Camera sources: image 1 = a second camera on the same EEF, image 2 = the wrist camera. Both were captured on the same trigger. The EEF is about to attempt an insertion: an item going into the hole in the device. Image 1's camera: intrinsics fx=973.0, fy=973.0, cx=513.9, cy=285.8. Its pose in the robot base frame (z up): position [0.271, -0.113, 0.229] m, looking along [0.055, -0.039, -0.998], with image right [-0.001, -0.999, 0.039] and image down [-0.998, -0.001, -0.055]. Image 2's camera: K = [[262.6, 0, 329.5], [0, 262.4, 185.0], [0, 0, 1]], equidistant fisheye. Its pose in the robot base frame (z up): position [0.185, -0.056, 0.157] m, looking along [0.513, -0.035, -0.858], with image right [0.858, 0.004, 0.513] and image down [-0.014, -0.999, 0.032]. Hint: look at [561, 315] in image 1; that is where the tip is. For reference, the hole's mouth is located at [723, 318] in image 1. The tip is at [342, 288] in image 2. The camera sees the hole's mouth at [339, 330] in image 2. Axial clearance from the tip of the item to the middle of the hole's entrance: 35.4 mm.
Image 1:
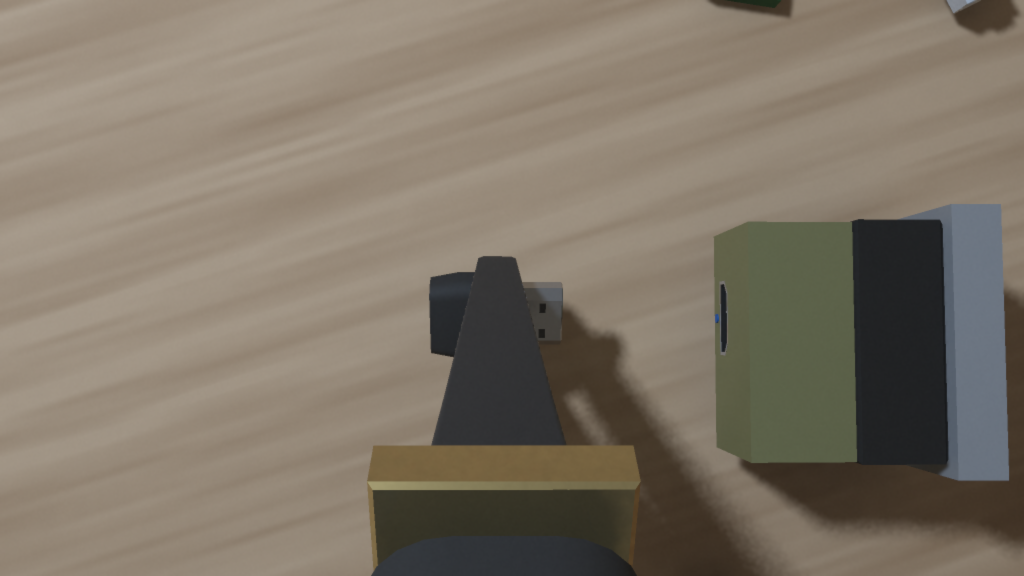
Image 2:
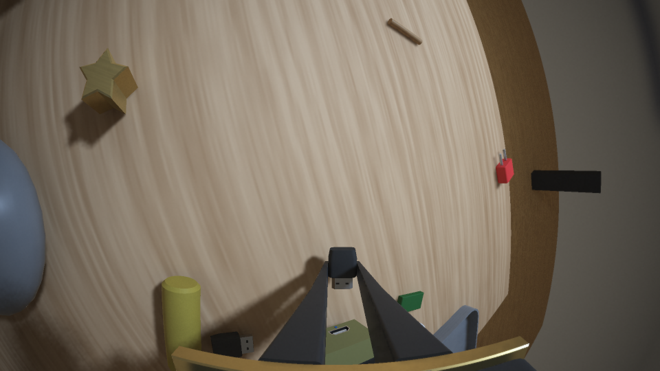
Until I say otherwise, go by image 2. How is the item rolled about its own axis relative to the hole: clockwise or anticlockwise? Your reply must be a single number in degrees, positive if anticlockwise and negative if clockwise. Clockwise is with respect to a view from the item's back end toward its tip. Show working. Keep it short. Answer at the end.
Across its tip, its midline runs from [331, 288] to [352, 287]
Matched to the hole, that would run from [333, 290] to [350, 285]
So it's rolled about 31° clockwise
=> -31

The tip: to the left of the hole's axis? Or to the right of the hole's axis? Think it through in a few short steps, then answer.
Tip at [342, 288], hole at [339, 330]
Gap along the axis ≈ 35.4 mm
Pushed straight in, it lands at [341, 331]
Its miss has a component of 1.2 px to the right
Scale that way ≈ 1.4 px/mm
Offset = 1.2 / 1.4 = 0.9 mm
=> right

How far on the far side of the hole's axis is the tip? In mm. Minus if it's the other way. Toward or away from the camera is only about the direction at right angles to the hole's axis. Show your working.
Image 2: tip at [342, 288], hole at [339, 330]
Image 1: tip at [561, 315], hole at [723, 318]
Let g be the gap along the axis, d the offset away from image 2's camera, and s the offset to the right in image 2
s ≈ 0.9 mm
In image 2 it looks 29.2 mm out along the axis: 0.83 g + 0.55 d = 29.2
In image 1 it looks -0.5 mm across the axis (down is positive): -0.54 d - 0.84 s = -0.5
Solving: g = 35.5 mm, d = -0.5 mm
=> -0.5
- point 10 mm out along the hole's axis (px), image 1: [678, 318]
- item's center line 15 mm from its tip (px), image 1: [491, 315]
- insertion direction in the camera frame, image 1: [1.00, 0.00, 0.04]
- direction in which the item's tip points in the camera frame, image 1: [1.00, 0.00, 0.02]
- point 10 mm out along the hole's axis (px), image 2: [340, 319]
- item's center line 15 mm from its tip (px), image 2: [342, 267]
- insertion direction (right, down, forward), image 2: [0.00, 1.00, 0.04]
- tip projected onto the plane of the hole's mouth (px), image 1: [724, 315]
